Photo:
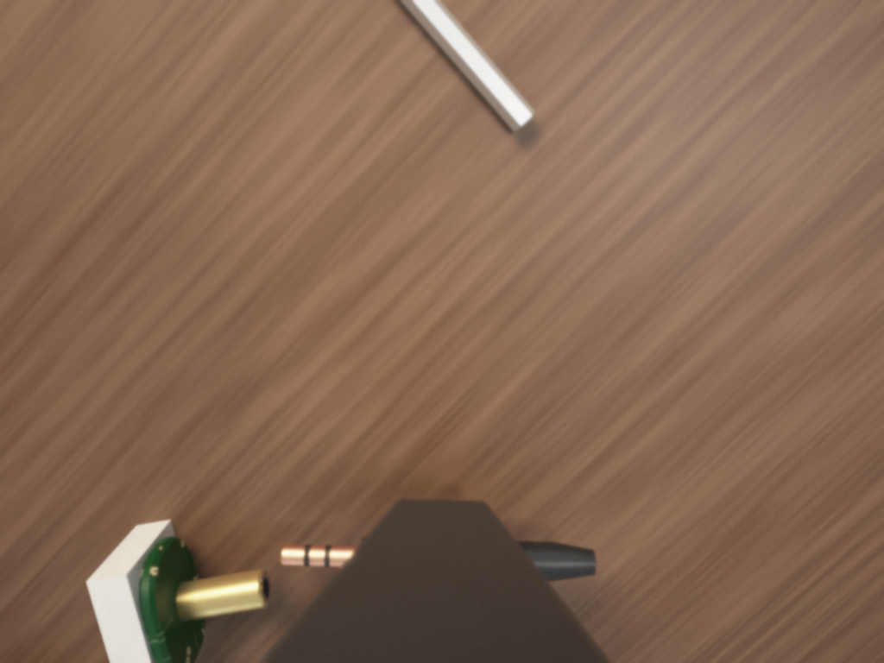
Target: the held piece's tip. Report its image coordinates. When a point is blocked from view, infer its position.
(281,554)

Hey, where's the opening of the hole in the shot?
(265,587)

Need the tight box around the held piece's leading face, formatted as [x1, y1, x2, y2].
[279, 547, 282, 562]

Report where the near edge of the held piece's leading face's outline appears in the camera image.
(279,555)

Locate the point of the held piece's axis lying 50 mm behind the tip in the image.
(570,561)

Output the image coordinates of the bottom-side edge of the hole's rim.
(266,598)

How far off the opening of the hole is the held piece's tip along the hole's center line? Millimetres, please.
5 mm

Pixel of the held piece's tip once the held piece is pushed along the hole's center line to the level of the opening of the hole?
(251,559)

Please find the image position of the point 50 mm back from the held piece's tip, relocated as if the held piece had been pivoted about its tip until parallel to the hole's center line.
(566,506)

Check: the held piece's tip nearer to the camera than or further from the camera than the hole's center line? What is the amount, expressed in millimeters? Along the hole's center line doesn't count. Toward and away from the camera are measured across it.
nearer, 7 mm

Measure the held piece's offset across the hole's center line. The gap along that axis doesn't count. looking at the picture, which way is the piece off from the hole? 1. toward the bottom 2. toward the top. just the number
2

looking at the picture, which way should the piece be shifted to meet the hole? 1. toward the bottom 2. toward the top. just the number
1

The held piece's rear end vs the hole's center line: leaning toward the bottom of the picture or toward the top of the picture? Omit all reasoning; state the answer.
down

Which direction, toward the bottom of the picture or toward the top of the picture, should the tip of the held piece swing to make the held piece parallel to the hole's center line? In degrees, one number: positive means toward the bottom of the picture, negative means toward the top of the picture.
10

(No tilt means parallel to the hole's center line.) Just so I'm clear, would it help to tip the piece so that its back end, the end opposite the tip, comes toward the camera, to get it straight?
Yes

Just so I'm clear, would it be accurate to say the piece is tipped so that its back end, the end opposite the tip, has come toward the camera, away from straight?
No
